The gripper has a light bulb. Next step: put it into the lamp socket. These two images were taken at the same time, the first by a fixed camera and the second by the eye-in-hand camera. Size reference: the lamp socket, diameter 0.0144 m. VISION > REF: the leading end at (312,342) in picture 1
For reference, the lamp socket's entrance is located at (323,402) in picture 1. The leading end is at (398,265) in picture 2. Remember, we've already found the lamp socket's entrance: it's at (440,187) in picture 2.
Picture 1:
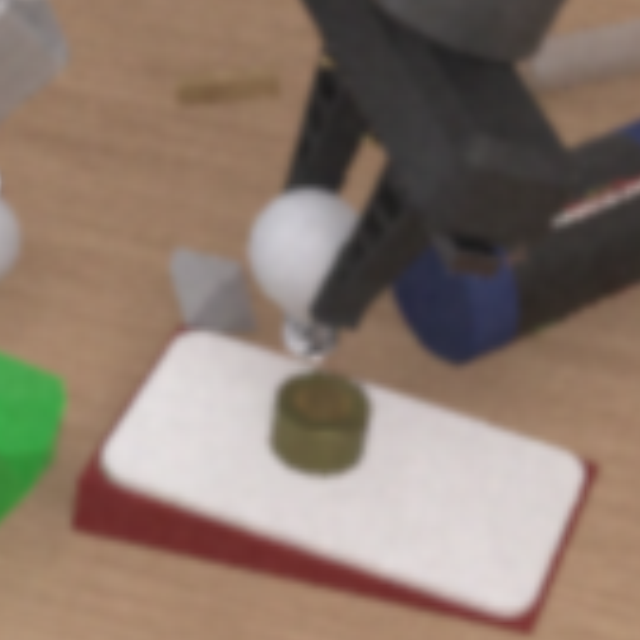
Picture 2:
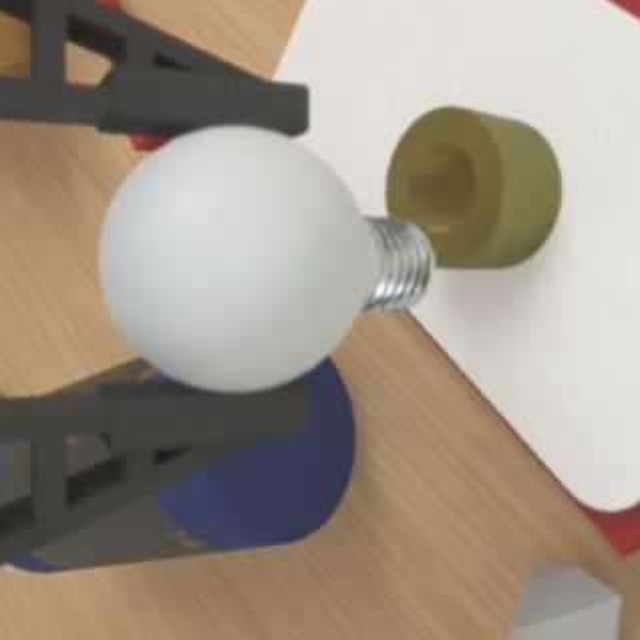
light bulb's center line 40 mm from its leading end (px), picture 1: (308,225)
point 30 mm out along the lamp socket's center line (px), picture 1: (338,313)
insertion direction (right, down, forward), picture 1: [-0.14, 0.70, 0.70]
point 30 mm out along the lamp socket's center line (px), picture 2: (288,169)
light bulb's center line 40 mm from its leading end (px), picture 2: (181,256)
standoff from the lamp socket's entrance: 10.1 mm
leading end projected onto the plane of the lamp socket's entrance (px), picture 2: (442,265)
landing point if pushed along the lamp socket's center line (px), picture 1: (307,371)
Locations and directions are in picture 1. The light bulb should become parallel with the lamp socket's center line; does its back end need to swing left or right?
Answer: right
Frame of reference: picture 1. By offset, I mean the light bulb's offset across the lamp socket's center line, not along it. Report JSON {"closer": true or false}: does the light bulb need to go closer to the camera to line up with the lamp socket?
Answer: {"closer": true}
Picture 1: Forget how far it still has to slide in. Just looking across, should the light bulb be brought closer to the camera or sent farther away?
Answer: closer
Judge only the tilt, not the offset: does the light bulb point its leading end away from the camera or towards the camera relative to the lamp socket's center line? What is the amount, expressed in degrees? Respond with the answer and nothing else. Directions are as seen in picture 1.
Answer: away, 5 degrees
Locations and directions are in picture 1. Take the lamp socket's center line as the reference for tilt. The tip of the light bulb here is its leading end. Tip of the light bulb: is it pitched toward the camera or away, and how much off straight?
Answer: Away, 5°
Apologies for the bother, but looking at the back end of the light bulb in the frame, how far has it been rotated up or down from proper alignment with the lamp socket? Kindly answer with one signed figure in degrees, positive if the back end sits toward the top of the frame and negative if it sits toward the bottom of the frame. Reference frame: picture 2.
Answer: +2°
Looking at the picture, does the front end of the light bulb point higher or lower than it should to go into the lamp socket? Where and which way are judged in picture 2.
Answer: lower
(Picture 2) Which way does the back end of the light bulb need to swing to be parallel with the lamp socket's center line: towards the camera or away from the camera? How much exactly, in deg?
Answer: away, 9 degrees
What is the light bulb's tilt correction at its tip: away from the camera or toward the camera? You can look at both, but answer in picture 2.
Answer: The tip needs 9° toward the camera.
